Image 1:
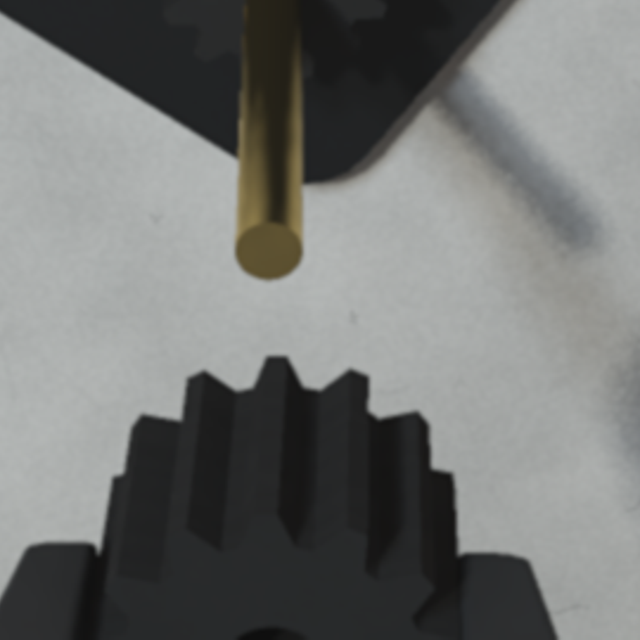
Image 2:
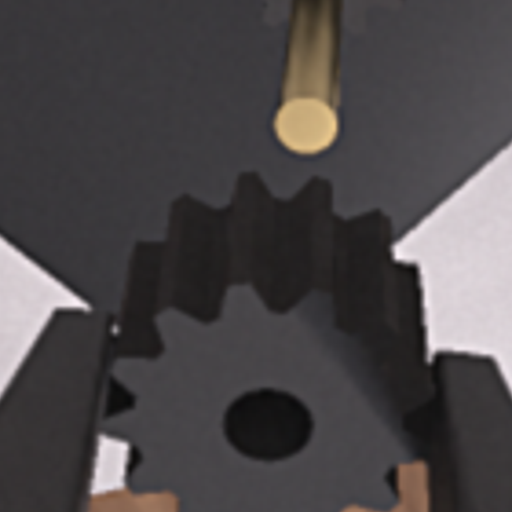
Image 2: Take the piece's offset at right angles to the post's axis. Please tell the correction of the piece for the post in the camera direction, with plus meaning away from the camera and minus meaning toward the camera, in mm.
-0.7 mm

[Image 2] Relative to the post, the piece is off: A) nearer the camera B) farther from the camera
B

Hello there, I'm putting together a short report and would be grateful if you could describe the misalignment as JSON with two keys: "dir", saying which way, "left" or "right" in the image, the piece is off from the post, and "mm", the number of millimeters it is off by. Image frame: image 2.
{"dir": "left", "mm": 1.4}

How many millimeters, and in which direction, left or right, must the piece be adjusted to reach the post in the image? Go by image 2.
1.4 mm, right

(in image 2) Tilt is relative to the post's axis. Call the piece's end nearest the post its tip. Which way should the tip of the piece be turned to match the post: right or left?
Right

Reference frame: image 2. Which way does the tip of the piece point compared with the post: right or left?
Left
